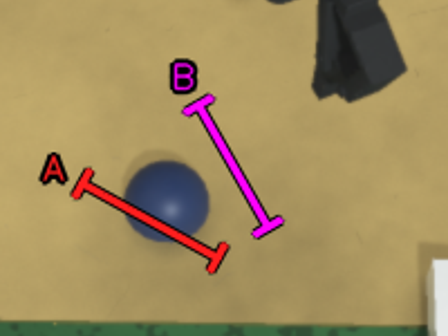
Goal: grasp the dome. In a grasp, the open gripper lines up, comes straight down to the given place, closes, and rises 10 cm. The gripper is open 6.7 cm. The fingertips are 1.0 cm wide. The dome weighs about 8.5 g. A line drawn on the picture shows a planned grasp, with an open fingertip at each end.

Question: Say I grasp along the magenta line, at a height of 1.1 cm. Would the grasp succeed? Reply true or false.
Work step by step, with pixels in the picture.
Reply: Open fingertips: (198, 105) and (267, 227)
Way in: clear.
Between the pads: nothing. They close 1.1 cm to the side of it.
Answer: false
